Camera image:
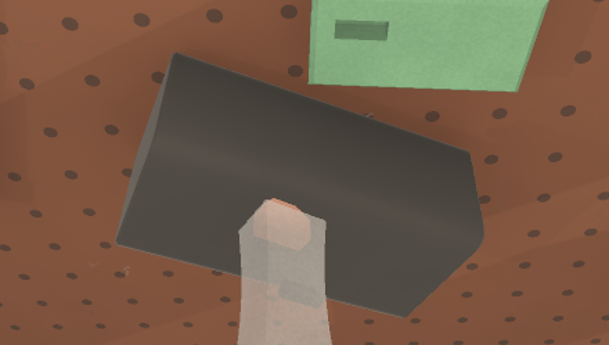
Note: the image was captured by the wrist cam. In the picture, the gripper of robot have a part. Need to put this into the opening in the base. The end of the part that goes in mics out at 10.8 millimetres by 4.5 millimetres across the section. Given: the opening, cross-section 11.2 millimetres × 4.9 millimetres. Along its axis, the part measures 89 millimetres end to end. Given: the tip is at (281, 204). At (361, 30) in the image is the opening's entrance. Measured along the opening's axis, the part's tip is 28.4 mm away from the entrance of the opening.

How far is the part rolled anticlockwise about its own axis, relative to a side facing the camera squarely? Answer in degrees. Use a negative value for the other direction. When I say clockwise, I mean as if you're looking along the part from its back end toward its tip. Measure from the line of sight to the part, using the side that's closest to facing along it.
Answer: -30
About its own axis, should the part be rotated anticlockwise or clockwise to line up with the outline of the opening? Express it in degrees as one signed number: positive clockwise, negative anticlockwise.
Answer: -29
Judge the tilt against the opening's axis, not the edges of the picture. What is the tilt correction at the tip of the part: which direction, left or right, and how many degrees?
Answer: Right, 3°
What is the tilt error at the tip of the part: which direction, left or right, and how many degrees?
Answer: Left, 3°
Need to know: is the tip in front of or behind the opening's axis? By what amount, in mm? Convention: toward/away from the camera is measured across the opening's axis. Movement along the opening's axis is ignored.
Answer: behind, 23.6 mm
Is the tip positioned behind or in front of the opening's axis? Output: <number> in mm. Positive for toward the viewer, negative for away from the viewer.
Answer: -23.6
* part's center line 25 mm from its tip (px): (283, 307)
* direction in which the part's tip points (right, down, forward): [-0.02, -0.75, 0.66]
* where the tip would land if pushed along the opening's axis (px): (287, 113)
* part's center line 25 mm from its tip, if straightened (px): (276, 307)
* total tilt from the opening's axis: 3 deg
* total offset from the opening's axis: 28.7 mm
